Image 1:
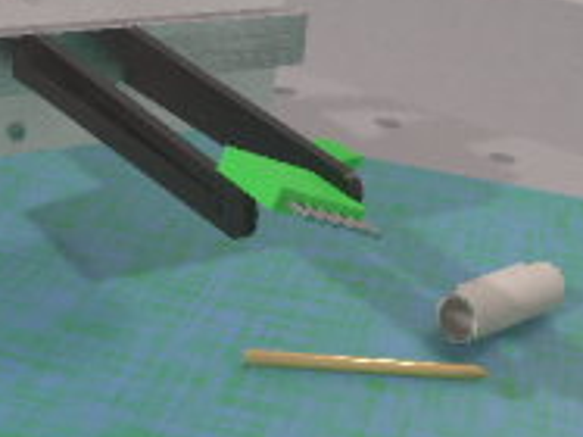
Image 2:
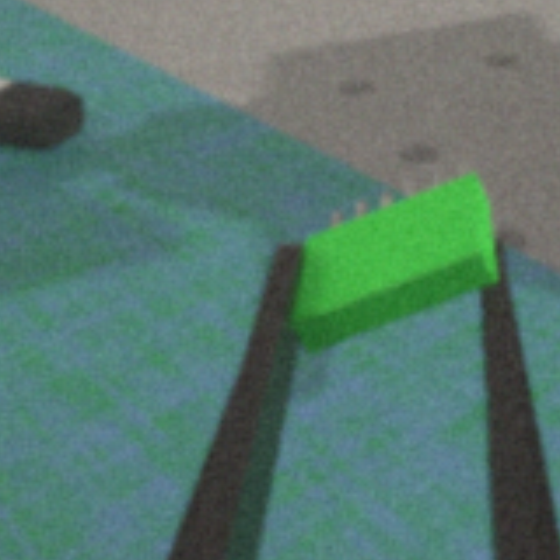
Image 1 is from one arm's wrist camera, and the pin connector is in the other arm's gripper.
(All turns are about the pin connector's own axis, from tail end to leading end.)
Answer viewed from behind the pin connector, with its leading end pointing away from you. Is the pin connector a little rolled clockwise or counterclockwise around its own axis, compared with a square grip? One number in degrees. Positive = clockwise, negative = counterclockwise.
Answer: -21.4
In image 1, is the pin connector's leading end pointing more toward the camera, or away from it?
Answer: Toward
